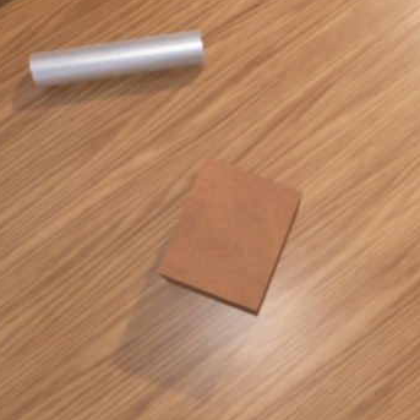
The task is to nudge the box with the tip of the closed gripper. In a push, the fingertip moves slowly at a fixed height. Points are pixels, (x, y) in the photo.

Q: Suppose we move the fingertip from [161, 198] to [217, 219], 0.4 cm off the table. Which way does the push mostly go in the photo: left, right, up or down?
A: right

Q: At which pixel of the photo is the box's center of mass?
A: [232, 239]

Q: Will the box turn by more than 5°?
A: Yes.
